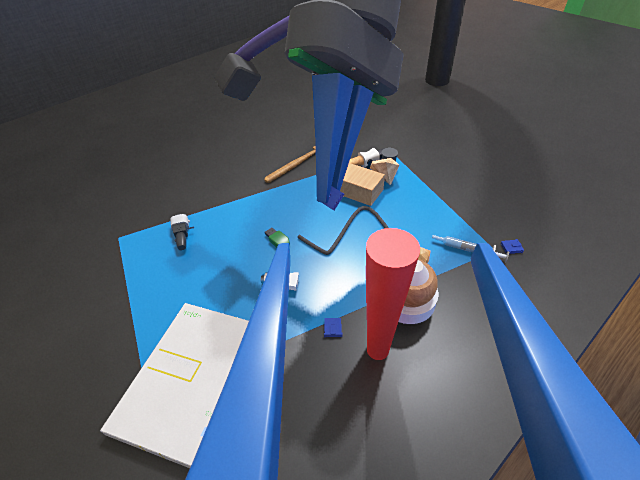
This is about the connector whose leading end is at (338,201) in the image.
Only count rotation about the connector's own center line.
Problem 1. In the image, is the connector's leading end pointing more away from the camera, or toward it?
toward
